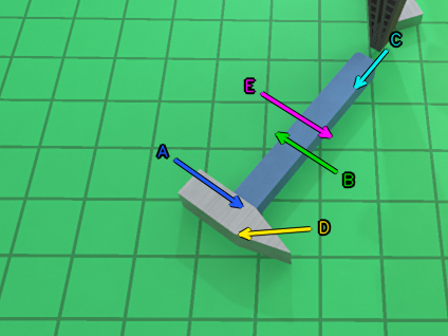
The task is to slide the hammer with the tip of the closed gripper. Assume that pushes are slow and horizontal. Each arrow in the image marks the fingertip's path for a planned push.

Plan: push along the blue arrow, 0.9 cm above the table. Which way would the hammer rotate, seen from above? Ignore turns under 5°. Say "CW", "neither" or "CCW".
neither
